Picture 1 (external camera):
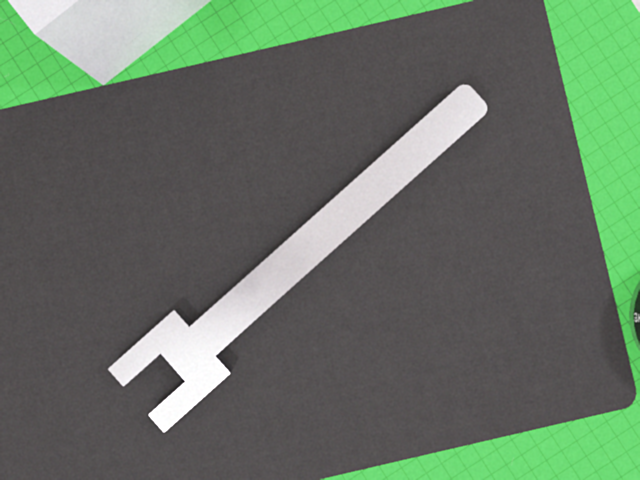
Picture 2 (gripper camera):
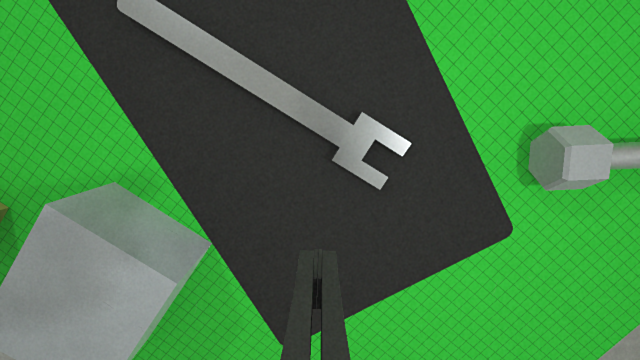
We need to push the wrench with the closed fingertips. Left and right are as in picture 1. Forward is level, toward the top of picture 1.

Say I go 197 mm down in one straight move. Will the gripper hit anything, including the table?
Yes.
